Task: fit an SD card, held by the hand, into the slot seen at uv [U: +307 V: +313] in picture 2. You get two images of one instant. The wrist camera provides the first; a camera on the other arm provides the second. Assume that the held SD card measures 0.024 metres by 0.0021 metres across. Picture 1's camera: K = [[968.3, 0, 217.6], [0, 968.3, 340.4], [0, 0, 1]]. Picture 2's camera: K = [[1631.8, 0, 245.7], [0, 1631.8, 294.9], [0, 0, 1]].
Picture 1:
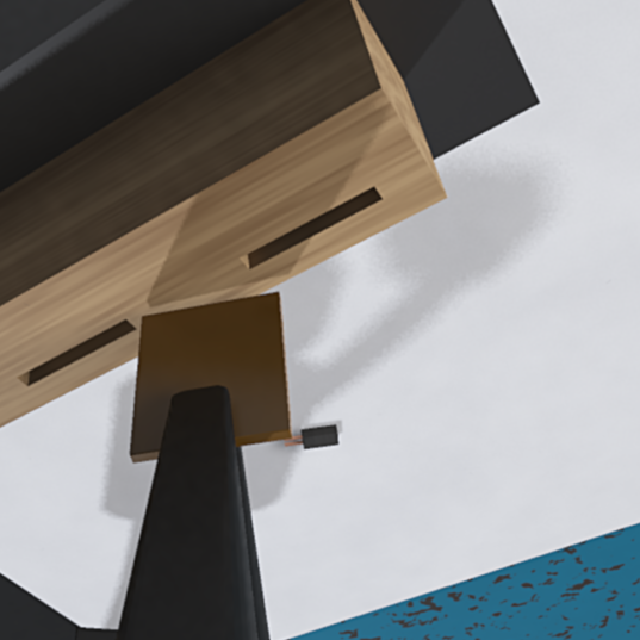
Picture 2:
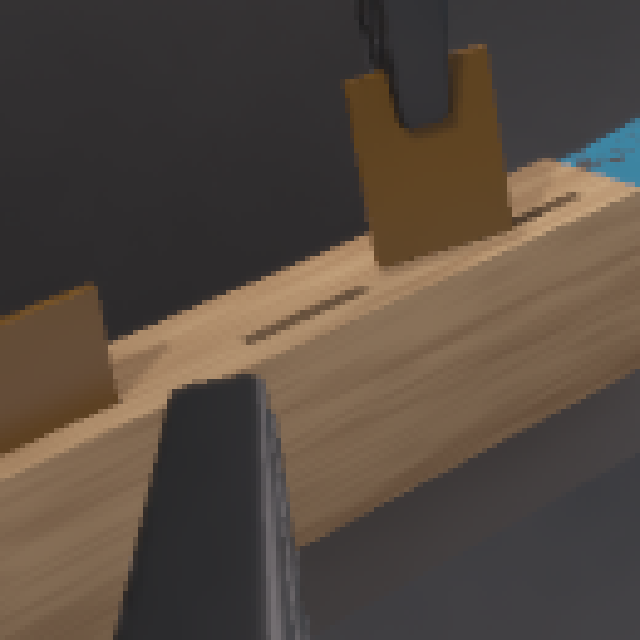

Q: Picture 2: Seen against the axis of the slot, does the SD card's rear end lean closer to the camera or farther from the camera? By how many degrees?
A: farther, 4°

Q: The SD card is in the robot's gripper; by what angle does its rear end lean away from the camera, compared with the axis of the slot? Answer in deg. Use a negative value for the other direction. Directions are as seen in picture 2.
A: 4

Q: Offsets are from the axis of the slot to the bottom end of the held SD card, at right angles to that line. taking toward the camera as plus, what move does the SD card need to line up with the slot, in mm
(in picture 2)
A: +14.0 mm

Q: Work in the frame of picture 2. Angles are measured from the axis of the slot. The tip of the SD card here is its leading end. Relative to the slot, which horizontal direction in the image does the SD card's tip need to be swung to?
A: Left

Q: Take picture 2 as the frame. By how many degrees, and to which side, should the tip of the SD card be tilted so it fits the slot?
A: 4° to the left

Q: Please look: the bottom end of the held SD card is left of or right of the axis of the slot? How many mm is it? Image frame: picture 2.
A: right, 23.5 mm

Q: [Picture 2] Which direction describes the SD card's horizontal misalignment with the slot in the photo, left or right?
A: Right

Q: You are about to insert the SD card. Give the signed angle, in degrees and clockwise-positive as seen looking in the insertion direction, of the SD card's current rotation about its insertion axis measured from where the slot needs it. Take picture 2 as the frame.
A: +20°
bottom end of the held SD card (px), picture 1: (211, 307)
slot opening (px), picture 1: (75, 353)
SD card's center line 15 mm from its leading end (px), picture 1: (210, 367)
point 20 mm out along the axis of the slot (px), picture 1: (71, 440)
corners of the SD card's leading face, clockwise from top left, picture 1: (141, 315), (279, 290), (281, 299), (145, 324)
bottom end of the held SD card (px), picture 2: (445, 248)
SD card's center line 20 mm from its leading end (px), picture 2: (426, 134)
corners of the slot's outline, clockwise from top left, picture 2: (238, 338), (361, 284), (374, 289), (250, 345)
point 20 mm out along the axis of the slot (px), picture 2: (293, 199)
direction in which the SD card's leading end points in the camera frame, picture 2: [0.20, 0.91, 0.36]
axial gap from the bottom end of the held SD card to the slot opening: 2.5 mm
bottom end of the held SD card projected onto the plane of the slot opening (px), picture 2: (446, 262)
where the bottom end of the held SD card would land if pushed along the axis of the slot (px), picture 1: (210, 297)

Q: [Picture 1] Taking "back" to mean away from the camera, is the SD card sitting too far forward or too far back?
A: too far forward

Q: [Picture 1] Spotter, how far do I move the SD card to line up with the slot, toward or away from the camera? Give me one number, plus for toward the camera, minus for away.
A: -13.4 mm
